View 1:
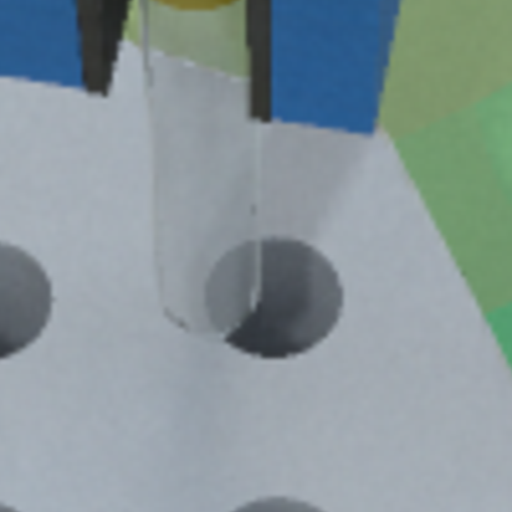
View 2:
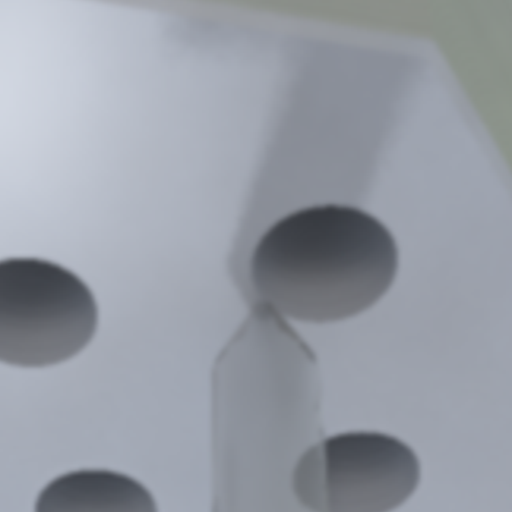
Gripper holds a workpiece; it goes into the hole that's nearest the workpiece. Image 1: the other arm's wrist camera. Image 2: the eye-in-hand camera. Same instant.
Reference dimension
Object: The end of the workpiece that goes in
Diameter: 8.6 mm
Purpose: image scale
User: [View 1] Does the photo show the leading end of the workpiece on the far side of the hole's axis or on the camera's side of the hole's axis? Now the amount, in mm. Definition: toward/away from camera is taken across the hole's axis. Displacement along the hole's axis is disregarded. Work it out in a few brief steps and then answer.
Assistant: View 1: tip at x=209, y=333, hole at x=273, y=296
View 2: tip at x=263, y=312, hole at x=324, y=265
Let g be the gap along the axis, d the offset away from view 1's camera, and s the offset to the right in view 1
s ≈ -5.5 mm
In view 1 it looks -3.1 mm out along the axis: 0.48 g + 0.88 d + 0.02 s = -3.1
In view 2 it looks 3.1 mm out along the axis: 0.63 g - 0.77 d - 0.05 s = 3.1
Solving: g = 0.2 mm, d = -3.5 mm
=> 3.5 mm to the camera's side

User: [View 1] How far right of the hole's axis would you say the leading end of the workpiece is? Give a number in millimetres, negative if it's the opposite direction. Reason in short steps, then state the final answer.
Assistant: Tip at x=209, y=333, hole at x=273, y=296
Gap along the axis ≈ 0.2 mm
Pushed straight in, it lands at x=209, y=334
Its miss has a component of 64.6 px left
Scale that way ≈ 11.82 px/mm
Offset = 64.6 / 11.82 = 5.5 mm
=> -5.5

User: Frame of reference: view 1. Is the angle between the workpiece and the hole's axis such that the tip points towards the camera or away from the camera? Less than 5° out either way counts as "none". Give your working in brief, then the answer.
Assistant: Tip at x=209, y=333
30 mm back along its center line: x=203, y=142
If it were straight, that would be at x=203, y=149
The difference has a component of 7.2 px away from the camera
At about 11.14 px/mm, that's 7.2 / 11.14 = 0.6 mm
Its tail end leans asin(0.6 / 30) = 1° that way, so its tip points towards the camera
=> none

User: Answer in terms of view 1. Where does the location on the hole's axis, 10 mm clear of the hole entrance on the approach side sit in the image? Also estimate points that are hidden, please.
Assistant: x=273, y=238

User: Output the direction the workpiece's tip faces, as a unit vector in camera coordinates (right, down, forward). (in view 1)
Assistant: [0.04, 0.51, 0.86]

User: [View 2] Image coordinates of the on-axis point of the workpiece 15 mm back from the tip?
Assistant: x=267, y=438

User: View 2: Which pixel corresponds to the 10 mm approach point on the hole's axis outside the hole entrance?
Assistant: x=330, y=351

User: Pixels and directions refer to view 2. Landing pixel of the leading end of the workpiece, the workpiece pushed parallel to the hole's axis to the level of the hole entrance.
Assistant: x=263, y=310
